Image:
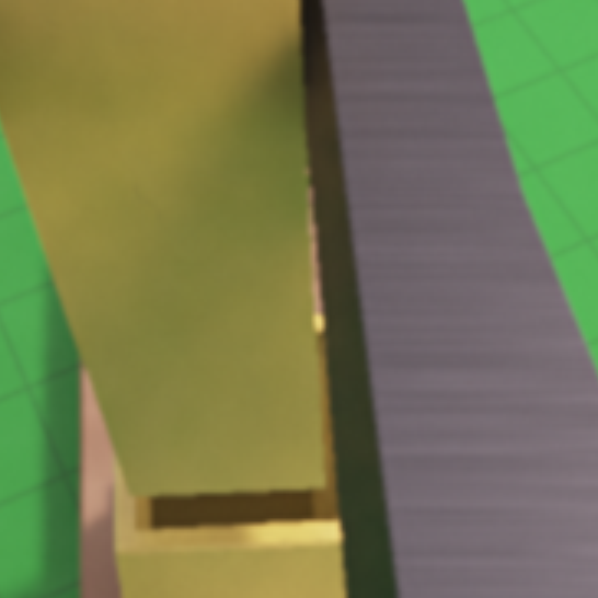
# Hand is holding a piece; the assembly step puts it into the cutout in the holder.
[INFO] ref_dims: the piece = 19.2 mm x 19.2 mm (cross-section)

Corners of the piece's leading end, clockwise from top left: (128, 312), (310, 303), (325, 487), (129, 496)
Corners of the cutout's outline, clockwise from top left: (130, 339), (321, 330), (343, 521), (135, 531)
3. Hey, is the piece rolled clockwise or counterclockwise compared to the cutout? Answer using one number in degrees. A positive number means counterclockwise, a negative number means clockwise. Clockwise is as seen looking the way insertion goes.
-1
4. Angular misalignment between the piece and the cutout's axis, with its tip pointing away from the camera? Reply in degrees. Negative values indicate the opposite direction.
4
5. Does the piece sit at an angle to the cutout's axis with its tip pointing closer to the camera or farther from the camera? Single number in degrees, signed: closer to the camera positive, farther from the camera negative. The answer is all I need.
-4
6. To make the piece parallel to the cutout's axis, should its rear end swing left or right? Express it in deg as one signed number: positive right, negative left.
3
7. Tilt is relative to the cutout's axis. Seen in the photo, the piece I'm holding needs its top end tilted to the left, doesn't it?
No
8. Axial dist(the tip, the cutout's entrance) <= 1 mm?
No
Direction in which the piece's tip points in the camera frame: [0.11, 0.62, 0.78]
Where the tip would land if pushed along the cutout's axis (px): (224, 429)
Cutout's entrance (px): (232, 426)
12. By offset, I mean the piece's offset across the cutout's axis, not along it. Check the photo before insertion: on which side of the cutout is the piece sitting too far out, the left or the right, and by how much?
The left, 0.9 mm
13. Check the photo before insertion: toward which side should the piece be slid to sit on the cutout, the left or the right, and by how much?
The right, 0.9 mm
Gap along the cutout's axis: 7.6 mm
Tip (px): (223, 396)
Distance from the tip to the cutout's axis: 0.9 mm
